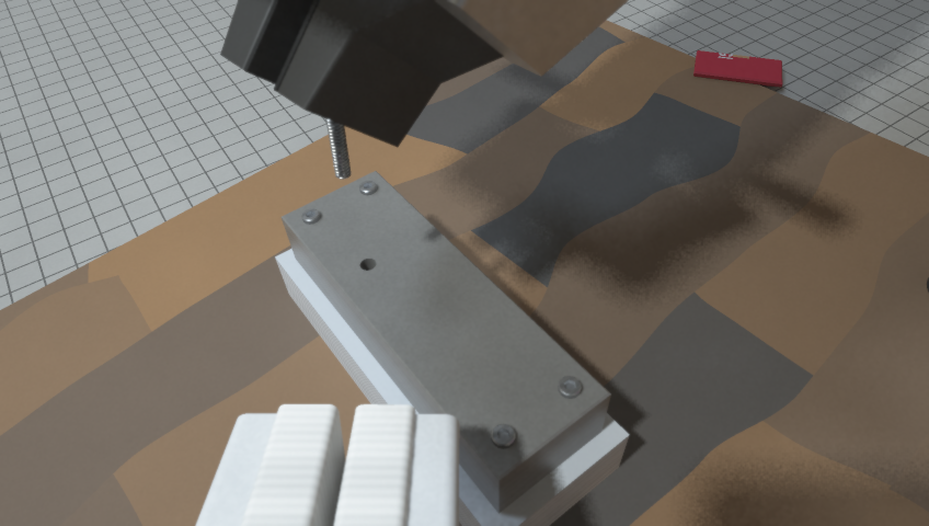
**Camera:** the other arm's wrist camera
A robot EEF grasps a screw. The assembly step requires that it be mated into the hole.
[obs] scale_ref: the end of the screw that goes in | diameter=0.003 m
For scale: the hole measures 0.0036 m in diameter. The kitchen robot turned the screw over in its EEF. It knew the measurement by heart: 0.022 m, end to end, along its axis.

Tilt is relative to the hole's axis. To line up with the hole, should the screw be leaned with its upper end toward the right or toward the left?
Its upper end should be leaned toward the left.
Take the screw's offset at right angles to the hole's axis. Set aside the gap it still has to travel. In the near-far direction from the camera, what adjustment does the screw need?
Move it farther from the camera.
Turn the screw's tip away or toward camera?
away
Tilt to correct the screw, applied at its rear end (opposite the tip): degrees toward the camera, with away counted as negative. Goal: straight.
5°
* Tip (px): (343, 174)
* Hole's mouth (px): (368, 264)
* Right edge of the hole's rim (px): (376, 262)
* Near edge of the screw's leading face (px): (344, 179)
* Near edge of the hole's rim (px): (369, 270)
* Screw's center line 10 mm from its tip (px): (335, 125)
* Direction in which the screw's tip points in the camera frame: [0.00, 0.74, 0.67]
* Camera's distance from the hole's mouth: 14.5 cm
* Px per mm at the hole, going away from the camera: 3.3
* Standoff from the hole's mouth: 31.3 mm
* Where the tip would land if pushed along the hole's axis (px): (369, 286)
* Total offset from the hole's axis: 6.4 mm
